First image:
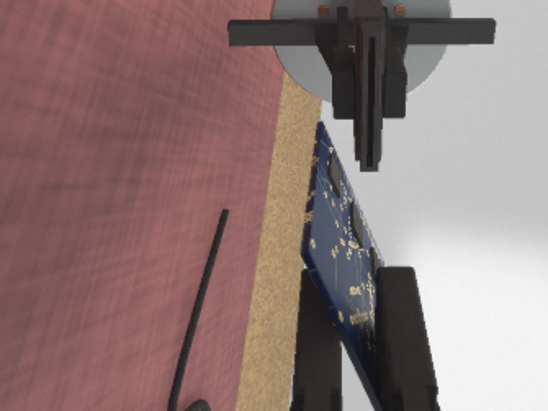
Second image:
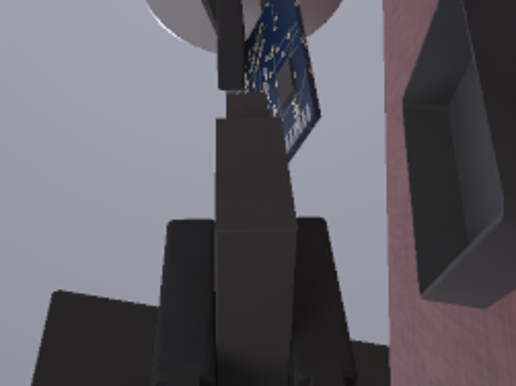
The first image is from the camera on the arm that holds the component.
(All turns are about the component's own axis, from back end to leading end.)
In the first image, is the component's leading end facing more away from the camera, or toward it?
Away
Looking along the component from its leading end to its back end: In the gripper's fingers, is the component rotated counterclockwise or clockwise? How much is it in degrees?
Clockwise, 21°
